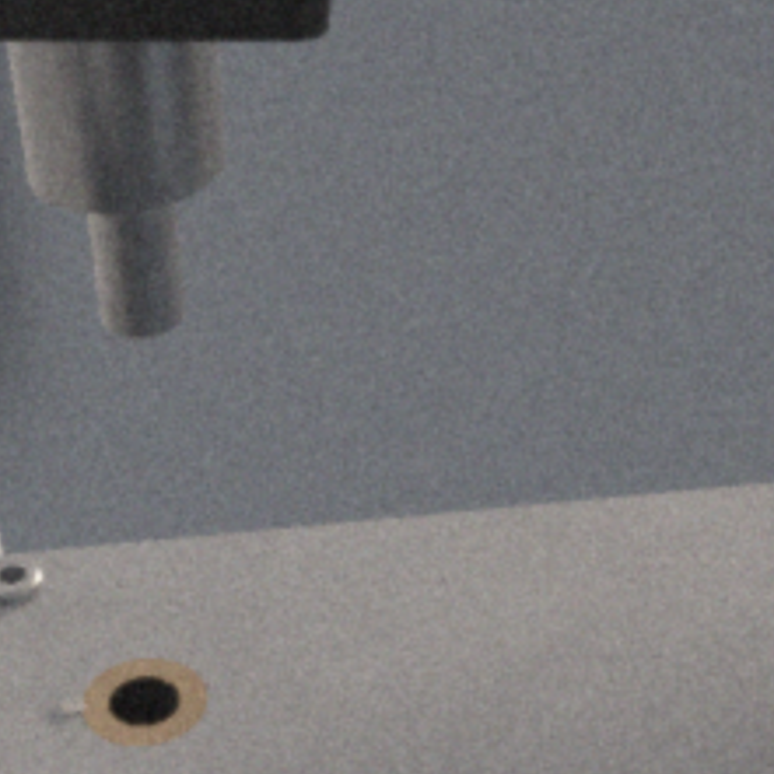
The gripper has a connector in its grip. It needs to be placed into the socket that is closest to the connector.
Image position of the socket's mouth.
(144, 701)
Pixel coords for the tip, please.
(144, 324)
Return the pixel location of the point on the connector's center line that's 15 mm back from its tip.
(119, 99)
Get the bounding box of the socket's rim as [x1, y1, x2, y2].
[108, 676, 180, 727]
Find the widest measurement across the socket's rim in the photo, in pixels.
73 px
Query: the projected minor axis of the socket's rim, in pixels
50 px
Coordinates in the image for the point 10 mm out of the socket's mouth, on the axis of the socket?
(131, 605)
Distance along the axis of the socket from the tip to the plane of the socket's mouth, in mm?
34 mm
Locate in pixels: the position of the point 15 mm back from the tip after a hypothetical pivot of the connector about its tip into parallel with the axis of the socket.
(119, 99)
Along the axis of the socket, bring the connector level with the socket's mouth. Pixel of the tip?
(185, 699)
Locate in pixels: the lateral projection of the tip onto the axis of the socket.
(93, 328)
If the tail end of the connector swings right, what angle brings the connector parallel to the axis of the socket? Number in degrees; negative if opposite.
0
